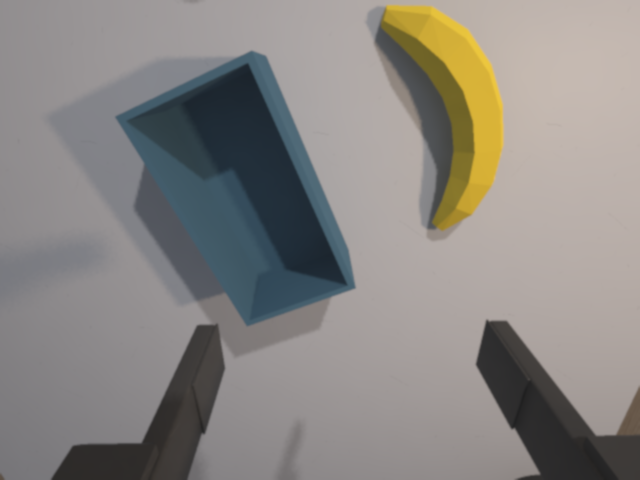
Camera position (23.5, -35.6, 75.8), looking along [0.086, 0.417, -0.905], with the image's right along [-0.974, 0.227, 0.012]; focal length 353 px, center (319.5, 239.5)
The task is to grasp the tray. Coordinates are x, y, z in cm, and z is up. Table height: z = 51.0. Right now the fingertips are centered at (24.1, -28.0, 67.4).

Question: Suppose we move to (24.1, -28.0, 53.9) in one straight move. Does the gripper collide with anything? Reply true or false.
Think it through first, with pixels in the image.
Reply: Path of the gripper's tip: (351, 344) to (332, 200)
Height above the table: 16.4 cm to 2.9 cm
Nothing is in the way.
Answer: false

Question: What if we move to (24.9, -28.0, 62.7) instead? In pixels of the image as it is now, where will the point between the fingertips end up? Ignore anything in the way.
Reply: (324, 271)

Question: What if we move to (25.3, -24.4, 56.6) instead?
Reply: (328, 271)
